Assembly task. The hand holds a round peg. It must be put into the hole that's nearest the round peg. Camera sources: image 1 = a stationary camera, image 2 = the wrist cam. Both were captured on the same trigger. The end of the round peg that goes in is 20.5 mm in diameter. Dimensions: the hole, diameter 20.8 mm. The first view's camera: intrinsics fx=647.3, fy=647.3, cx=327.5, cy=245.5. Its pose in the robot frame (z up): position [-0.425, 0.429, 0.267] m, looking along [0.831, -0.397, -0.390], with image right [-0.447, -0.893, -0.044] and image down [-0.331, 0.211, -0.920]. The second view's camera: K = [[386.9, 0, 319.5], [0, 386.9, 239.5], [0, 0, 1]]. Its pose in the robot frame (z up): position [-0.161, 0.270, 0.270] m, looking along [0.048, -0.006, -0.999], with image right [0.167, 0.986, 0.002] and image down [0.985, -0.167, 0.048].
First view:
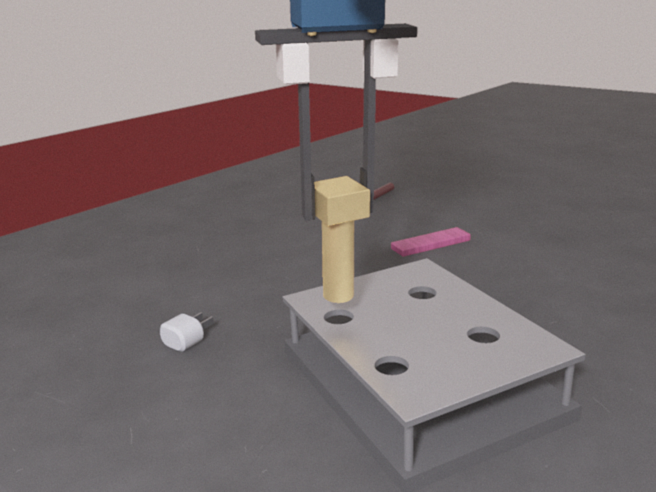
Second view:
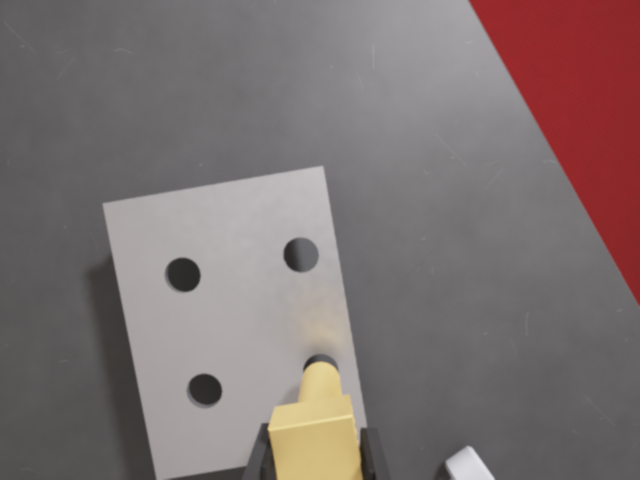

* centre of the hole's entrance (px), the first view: [338, 316]
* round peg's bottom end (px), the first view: [338, 295]
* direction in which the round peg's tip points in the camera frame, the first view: [0.01, 0.90, 0.43]
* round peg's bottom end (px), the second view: [320, 381]
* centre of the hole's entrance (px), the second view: [320, 371]
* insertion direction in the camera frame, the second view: [0.00, -0.05, 1.00]
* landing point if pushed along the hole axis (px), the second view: [320, 368]
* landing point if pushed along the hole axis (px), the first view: [339, 317]

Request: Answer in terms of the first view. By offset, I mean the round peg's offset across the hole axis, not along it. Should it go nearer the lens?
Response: No

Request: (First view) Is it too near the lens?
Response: Yes

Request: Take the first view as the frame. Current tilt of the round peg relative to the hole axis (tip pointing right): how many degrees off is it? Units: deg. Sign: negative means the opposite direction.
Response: -2

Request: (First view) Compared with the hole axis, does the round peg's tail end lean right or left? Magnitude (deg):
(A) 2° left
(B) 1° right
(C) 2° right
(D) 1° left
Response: C

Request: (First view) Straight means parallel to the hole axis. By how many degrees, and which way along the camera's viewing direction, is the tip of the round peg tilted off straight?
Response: 2° away from the camera

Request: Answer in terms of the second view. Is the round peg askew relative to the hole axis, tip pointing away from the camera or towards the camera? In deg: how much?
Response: away, 3°

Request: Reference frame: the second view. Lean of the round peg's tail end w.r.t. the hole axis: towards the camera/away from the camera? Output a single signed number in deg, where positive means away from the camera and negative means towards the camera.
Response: -3
